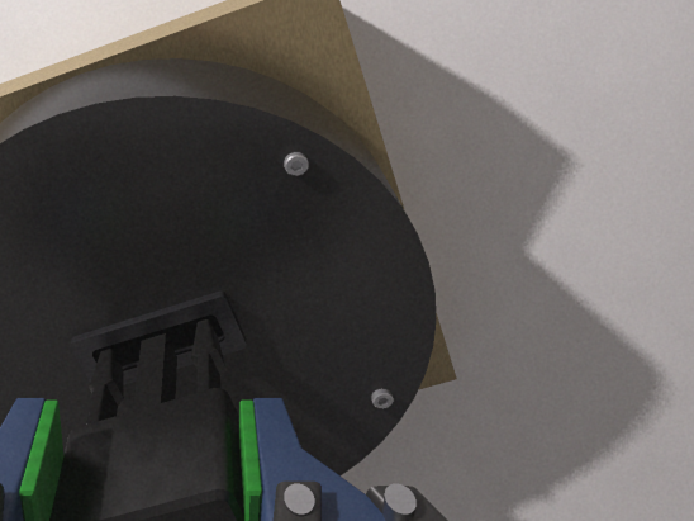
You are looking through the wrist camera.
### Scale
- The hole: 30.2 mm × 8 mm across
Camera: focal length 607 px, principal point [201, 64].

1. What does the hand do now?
It's lined up and straight, so guide it straight in.
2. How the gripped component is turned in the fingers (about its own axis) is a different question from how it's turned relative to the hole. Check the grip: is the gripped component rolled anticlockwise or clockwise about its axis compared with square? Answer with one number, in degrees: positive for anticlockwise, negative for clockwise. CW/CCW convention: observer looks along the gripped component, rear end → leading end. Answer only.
21
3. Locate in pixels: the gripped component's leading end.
[159, 347]
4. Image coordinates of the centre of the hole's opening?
[158, 345]
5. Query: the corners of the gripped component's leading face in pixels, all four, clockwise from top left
[99, 351], [208, 318], [219, 342], [112, 374]
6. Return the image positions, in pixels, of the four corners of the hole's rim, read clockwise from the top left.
[90, 351], [214, 313], [226, 340], [104, 377]
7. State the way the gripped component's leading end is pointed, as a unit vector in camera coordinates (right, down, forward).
[0.00, -0.33, 0.94]
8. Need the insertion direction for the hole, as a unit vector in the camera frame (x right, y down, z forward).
[0.00, -0.33, 0.94]
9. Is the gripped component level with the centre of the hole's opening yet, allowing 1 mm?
yes
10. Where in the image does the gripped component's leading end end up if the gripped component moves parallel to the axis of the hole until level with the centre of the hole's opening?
[159, 346]
